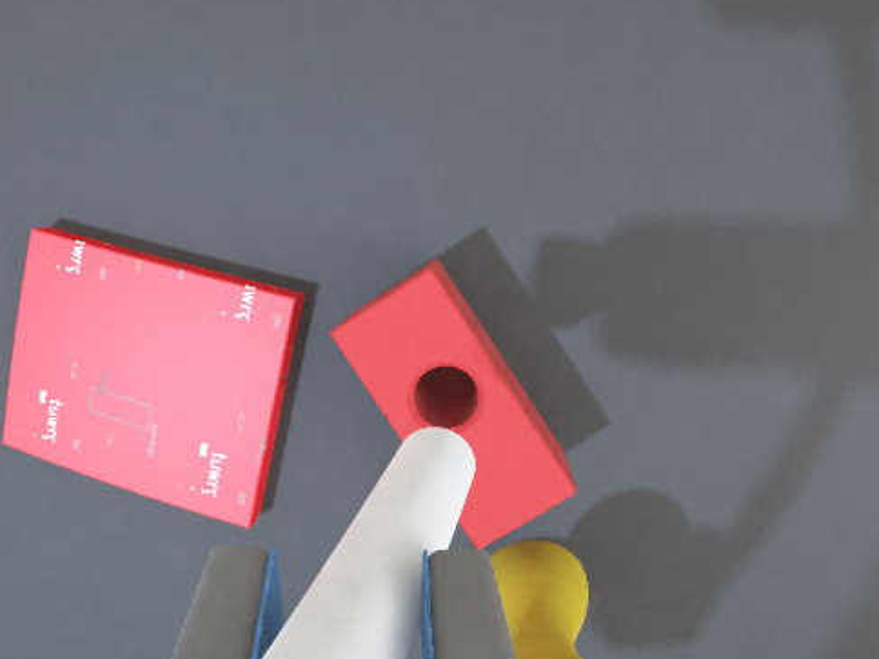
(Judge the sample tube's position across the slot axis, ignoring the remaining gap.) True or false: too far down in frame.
True

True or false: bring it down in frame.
False

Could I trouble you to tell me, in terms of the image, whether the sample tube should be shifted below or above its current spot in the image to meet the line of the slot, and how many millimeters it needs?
Above, 1 mm

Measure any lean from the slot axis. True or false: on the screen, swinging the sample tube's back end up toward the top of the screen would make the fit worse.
False

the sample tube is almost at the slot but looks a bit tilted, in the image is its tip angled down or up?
its tip is angled up.

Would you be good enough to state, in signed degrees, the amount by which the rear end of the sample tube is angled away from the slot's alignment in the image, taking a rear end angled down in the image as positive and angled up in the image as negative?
+4°

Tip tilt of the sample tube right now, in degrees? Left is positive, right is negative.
-8°

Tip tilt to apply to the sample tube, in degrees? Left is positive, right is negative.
+8°
